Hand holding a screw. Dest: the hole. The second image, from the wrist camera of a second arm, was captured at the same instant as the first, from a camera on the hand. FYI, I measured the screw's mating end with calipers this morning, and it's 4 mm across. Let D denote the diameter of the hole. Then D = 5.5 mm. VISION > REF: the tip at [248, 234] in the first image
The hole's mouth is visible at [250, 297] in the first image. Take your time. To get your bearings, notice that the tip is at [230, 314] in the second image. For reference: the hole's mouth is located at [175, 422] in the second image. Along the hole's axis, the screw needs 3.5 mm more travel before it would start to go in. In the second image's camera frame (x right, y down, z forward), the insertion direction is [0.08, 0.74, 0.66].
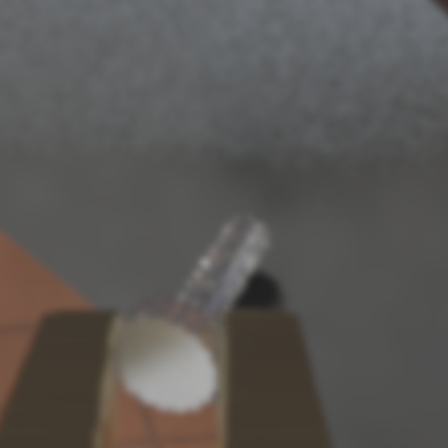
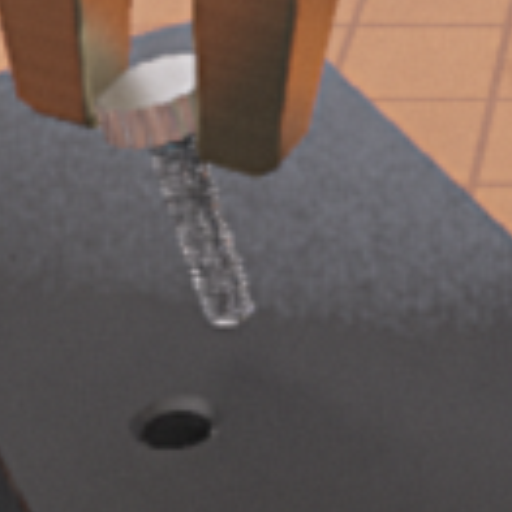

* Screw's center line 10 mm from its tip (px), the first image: [206, 297]
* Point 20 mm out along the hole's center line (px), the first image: [213, 441]
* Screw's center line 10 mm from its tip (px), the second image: [192, 199]
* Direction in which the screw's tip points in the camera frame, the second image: [0.26, 0.78, 0.57]
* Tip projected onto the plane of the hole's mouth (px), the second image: [235, 351]
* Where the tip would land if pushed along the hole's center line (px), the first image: [254, 212]
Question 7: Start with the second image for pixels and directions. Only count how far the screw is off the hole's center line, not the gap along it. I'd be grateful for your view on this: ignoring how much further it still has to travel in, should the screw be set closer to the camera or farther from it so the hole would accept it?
closer
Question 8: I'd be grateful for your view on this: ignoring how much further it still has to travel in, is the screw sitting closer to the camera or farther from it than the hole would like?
farther
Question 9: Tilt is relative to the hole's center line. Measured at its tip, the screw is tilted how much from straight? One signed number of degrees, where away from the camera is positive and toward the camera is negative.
-6.7°
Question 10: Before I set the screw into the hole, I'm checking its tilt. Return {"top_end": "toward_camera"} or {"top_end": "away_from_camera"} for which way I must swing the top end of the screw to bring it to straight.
{"top_end": "toward_camera"}
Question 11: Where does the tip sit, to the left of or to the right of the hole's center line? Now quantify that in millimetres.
5.4 mm right
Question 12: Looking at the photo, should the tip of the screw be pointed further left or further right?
It should be pointed further left.
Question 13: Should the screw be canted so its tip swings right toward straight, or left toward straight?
Left
